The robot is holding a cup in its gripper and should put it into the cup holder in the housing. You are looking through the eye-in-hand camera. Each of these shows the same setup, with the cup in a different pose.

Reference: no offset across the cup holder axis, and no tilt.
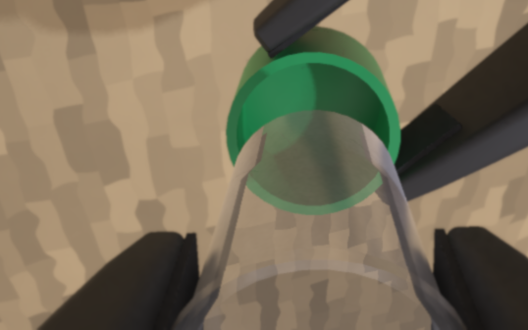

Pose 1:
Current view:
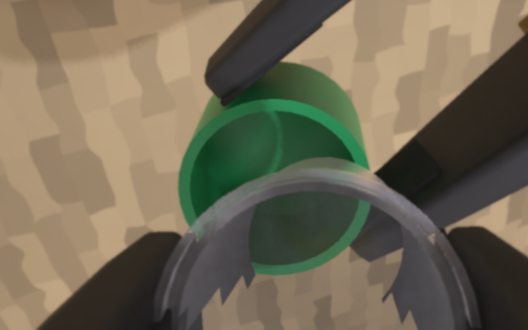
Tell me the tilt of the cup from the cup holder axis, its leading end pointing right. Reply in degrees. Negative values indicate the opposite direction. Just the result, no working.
4
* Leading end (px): (325, 240)
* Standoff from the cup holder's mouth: 0.0099 m

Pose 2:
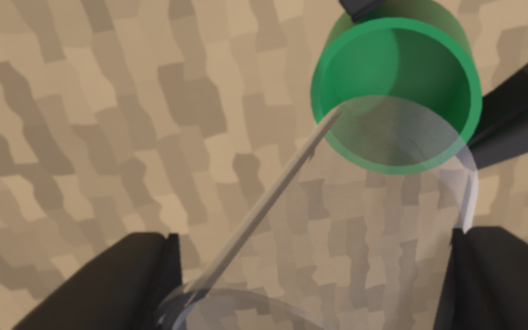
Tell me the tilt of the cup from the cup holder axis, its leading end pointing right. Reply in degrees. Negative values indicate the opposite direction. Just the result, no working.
13
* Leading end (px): (390, 171)
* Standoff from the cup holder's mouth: 0.0320 m

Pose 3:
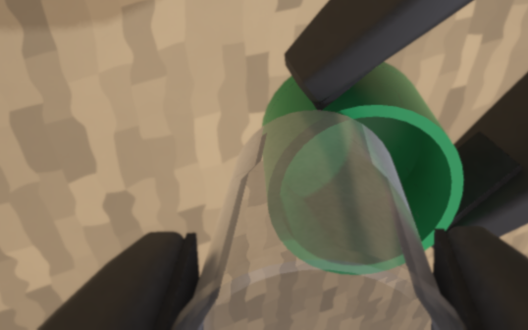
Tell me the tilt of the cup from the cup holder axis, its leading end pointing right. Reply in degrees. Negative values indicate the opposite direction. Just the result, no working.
5
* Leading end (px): (314, 187)
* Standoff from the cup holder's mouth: 0.0038 m

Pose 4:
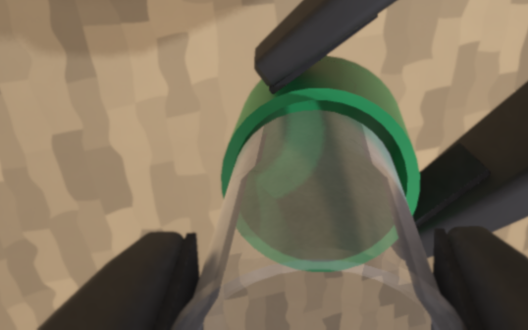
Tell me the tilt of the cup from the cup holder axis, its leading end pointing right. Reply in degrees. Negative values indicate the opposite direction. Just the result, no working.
-2
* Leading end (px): (314, 187)
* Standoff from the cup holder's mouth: 0.0061 m
